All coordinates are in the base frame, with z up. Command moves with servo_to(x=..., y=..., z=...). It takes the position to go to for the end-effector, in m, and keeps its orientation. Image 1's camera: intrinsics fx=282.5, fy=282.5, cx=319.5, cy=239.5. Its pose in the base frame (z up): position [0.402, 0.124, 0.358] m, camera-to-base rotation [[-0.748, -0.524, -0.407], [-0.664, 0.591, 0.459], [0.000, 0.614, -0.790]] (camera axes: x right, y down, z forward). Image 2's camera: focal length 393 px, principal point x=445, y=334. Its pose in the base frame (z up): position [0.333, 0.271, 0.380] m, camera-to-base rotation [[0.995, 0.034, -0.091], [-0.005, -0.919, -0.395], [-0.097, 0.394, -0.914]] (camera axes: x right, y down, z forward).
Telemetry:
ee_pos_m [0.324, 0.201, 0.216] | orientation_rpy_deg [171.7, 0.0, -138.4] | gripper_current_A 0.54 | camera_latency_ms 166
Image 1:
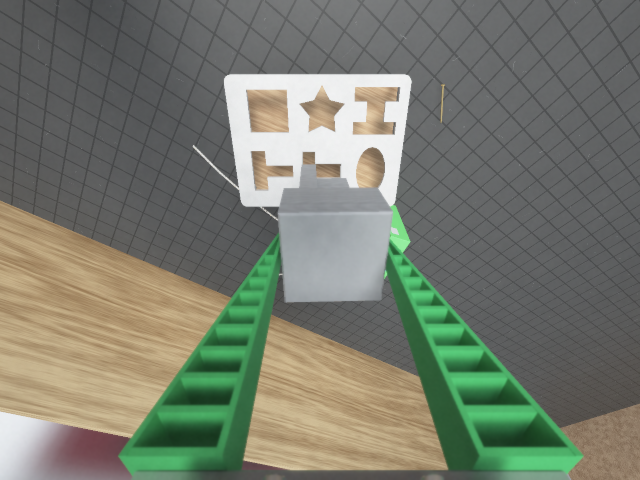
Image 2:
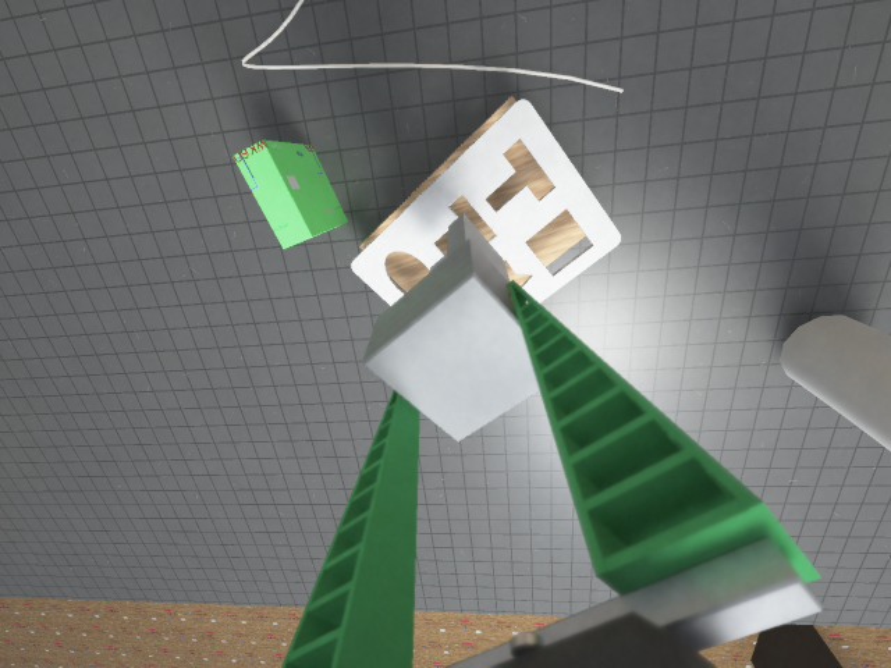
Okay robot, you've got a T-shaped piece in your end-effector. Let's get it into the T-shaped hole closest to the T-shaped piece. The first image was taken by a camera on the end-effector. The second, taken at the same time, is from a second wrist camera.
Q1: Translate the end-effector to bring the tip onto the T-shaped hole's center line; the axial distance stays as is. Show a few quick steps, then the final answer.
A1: Now at [0.324, 0.201, 0.216]
Move by [0.001, 0.001, 0.000]
x: 0.324 + 0.001 = 0.325
y: 0.201 + 0.001 = 0.202
z: 0.216 + 0.000 = 0.216
Answer: servo_to(x=0.325, y=0.202, z=0.216)
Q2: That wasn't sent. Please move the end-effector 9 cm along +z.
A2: servo_to(x=0.324, y=0.201, z=0.306)
